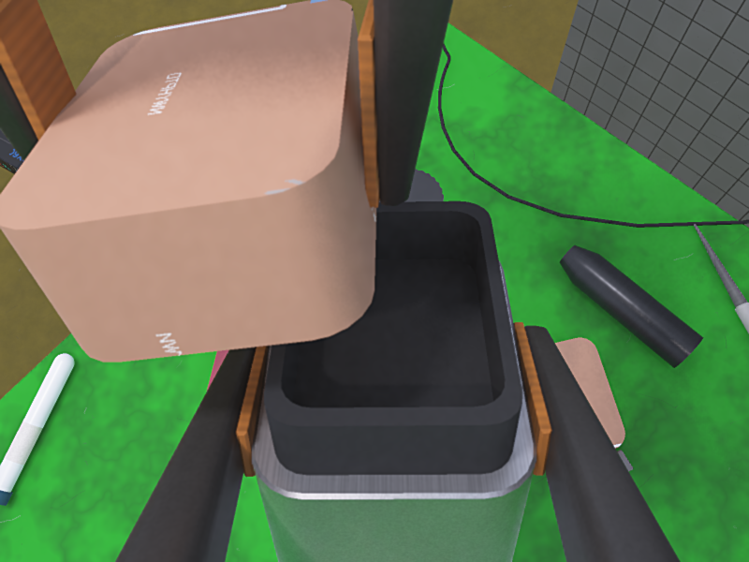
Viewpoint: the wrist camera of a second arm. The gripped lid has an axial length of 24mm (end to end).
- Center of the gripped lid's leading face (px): (247, 222)
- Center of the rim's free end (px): (391, 295)
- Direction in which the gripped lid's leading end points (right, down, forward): [0.18, 0.73, 0.66]
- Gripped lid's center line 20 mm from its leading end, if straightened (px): (226, 115)
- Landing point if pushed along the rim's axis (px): (256, 272)

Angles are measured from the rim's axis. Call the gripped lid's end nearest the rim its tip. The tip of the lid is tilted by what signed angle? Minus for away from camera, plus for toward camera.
+2°

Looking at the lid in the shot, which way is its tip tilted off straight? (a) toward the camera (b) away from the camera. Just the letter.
a

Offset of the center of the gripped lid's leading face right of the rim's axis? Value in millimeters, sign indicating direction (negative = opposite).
-23

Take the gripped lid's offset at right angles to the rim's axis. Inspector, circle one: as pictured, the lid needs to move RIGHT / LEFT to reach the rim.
Right

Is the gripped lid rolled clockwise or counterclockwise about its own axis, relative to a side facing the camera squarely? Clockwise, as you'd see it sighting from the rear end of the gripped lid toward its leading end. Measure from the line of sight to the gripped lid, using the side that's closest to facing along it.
Clockwise

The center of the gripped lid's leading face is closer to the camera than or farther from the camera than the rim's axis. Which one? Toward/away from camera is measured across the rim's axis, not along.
Farther

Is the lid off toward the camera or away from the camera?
away from the camera

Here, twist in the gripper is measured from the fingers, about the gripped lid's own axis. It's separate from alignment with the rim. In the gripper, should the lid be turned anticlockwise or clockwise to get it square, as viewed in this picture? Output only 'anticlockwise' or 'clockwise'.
clockwise

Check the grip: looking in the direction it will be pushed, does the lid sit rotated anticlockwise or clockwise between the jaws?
It sits rotated anticlockwise between the jaws.

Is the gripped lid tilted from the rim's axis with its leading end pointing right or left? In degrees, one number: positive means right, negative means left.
+9
